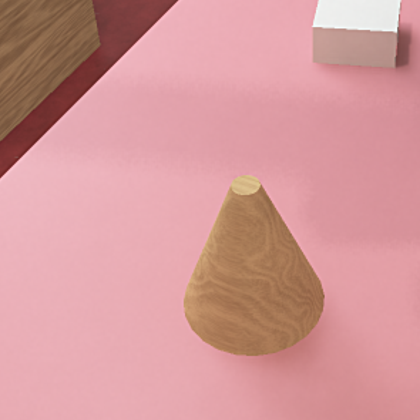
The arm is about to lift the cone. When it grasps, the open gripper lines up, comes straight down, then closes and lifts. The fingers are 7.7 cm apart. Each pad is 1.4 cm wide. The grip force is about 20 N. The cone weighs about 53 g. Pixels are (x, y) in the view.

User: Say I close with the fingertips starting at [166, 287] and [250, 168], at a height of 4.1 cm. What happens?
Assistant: A finger catches its edge, and pushes it aside.
